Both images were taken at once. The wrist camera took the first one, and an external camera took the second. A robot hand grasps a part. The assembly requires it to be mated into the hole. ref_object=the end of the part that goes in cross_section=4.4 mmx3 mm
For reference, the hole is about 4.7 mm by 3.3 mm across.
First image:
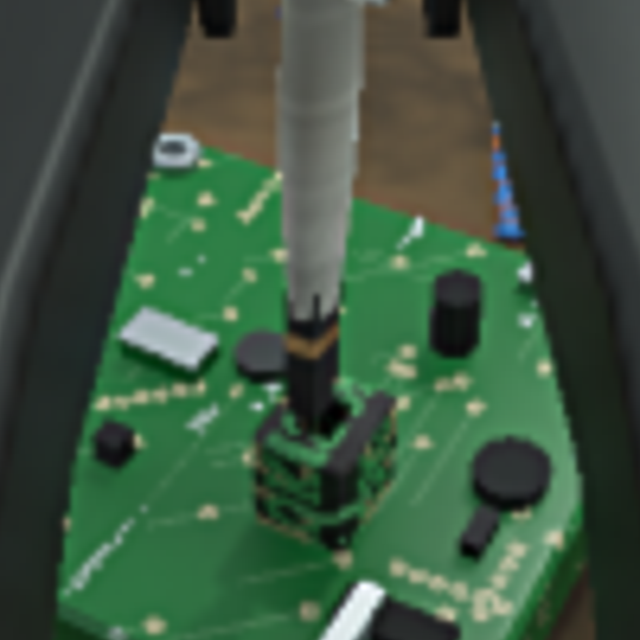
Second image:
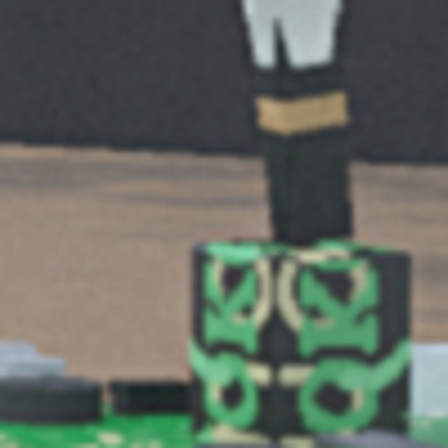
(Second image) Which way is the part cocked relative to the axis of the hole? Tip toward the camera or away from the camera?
Away
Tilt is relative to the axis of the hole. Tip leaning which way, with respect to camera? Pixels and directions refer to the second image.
Away from the camera.
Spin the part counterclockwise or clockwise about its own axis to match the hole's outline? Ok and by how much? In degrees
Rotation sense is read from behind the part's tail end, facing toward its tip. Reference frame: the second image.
Hard to tell from this view: somewhere between 11° clockwise and 19° counterclockwise. I'd look again from closer, or from another side.
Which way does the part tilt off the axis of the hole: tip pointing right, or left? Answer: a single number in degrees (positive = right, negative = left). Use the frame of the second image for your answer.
5
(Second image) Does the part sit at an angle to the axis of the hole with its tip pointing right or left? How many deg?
5° right
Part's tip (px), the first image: (310, 404)
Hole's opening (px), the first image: (325, 415)
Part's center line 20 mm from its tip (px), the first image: (316, 220)
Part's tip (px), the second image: (313, 240)
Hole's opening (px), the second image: (302, 246)
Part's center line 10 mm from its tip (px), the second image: (299, 79)
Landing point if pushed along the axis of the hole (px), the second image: (313, 249)
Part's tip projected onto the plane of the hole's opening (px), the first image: (310, 408)
